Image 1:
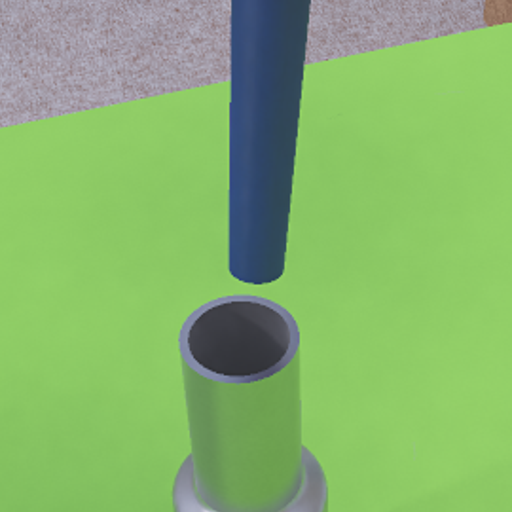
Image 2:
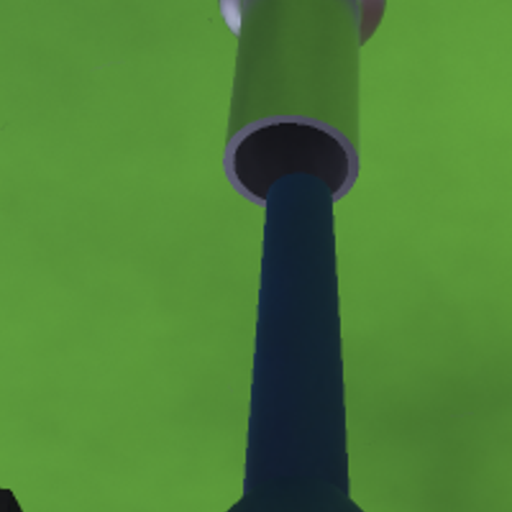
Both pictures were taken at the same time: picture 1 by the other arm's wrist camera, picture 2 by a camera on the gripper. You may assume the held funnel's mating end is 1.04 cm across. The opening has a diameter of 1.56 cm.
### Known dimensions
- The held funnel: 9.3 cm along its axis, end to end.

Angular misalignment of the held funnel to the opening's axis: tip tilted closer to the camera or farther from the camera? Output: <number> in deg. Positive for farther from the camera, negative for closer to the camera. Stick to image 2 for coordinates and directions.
8

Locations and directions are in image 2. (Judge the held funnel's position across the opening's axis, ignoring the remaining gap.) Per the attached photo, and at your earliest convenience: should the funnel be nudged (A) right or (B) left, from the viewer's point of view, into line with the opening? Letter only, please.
B

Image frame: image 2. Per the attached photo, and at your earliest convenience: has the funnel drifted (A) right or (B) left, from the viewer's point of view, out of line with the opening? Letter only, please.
A

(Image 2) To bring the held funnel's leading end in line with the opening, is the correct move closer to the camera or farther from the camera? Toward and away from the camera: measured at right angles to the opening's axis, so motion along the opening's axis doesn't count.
Farther

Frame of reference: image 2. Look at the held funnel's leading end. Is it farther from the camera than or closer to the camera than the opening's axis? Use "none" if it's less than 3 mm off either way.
Closer
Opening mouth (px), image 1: (239, 337)
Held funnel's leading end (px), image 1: (256, 267)
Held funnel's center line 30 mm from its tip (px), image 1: (266, 84)
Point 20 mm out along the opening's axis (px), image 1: (232, 240)
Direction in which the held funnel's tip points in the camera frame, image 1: [-0.04, 0.74, 0.67]
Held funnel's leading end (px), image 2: (299, 199)
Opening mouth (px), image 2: (291, 165)
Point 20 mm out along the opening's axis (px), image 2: (283, 278)
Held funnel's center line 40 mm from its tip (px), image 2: (296, 445)
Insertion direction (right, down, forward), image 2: [0.08, -0.81, 0.59]
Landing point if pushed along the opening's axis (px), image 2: (302, 140)
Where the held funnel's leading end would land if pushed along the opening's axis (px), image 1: (258, 318)
